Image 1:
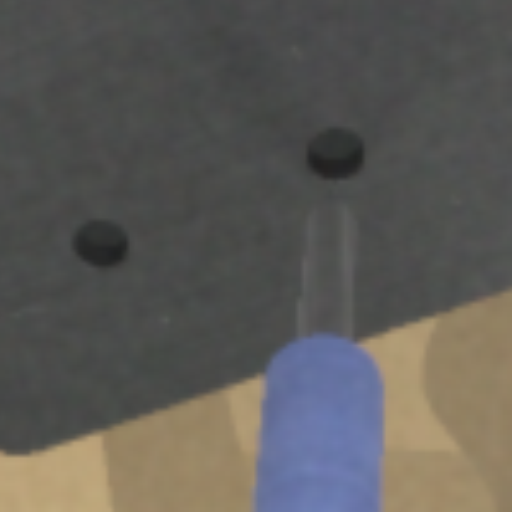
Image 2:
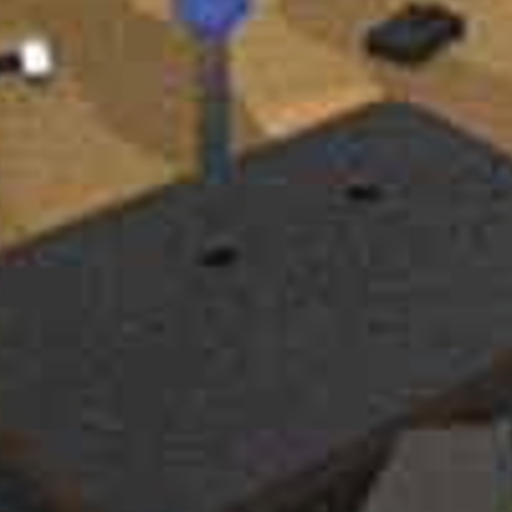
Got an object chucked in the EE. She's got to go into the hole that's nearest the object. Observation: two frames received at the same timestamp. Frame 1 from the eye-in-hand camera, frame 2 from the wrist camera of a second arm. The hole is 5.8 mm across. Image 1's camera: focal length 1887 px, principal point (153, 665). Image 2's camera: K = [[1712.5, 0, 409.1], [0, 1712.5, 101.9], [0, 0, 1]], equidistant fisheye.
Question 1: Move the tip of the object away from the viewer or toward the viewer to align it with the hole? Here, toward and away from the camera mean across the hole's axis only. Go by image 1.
Toward

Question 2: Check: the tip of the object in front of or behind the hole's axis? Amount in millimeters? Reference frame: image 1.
3.3 mm behind

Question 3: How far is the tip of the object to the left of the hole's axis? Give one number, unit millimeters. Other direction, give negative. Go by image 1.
0.5

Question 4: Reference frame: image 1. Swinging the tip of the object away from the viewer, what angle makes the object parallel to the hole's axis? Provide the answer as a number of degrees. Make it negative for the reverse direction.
0
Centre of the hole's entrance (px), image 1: (335, 156)
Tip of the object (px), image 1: (332, 189)
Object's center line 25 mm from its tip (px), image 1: (326, 319)
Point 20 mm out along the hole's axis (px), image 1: (338, 256)
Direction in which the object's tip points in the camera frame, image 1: [0.09, -0.68, 0.73]
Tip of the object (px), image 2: (215, 238)
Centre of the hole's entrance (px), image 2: (218, 255)
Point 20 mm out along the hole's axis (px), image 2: (211, 133)
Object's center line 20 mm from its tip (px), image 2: (212, 116)
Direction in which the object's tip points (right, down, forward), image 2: [-0.04, 0.89, 0.46]
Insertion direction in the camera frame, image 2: [-0.01, 0.88, 0.47]
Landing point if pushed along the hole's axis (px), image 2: (215, 243)
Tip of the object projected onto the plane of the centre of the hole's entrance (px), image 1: (332, 185)

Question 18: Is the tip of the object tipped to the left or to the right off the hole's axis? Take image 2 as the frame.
Left
